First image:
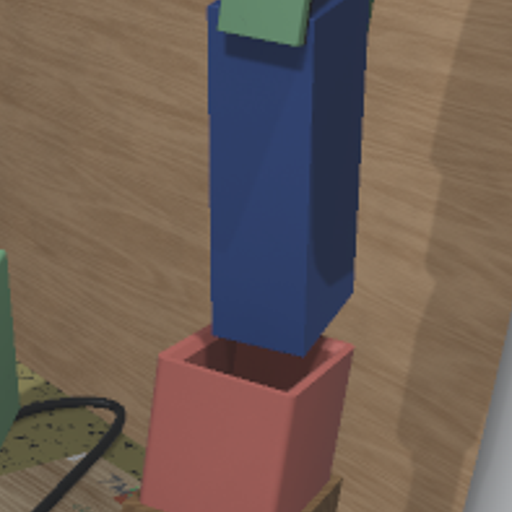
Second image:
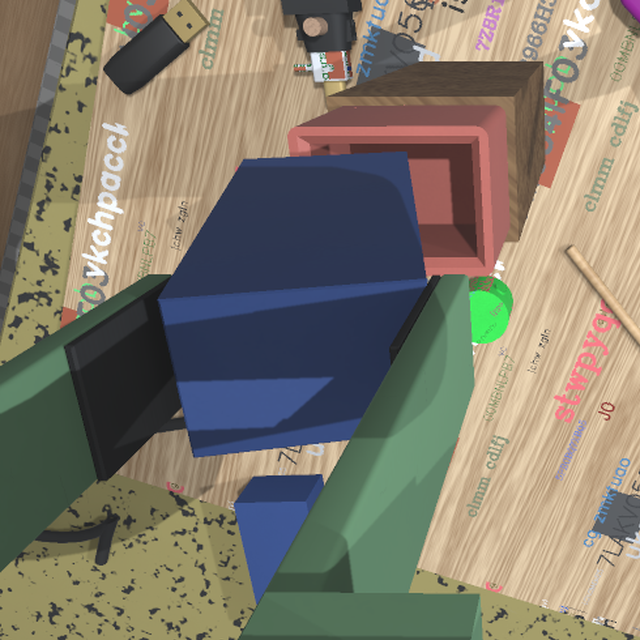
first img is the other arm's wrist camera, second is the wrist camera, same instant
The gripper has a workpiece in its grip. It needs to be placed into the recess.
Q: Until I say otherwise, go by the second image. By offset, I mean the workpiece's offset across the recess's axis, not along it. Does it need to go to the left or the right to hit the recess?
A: right
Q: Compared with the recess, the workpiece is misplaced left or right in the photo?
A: Left
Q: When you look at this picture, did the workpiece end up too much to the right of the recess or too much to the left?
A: left
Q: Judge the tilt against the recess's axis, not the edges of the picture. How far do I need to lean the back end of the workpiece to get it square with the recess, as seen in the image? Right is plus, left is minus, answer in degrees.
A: -14°
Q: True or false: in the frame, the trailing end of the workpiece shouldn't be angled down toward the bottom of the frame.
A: True
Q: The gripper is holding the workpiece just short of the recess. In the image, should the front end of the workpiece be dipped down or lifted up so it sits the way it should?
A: down
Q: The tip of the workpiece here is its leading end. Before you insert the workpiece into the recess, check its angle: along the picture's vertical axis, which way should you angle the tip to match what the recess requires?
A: Down
